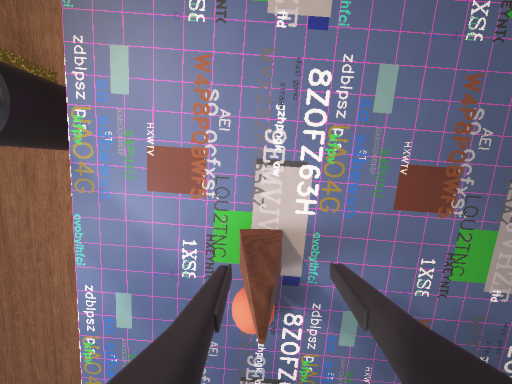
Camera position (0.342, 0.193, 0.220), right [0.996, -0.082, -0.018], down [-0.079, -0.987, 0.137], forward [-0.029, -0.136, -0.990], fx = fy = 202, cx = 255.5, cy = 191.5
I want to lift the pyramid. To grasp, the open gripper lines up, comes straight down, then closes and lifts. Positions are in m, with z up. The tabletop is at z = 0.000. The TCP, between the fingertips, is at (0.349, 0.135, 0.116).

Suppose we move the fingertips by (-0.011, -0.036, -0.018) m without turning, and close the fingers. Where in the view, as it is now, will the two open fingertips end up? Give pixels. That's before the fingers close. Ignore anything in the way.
(224, 307) and (304, 307)

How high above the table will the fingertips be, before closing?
0.098 m

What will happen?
It's held firmly, and lifts cleanly.

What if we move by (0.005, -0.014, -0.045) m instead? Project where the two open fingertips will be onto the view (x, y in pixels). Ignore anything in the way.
(248, 257) and (317, 256)

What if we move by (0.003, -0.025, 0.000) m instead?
(242, 311) and (337, 310)
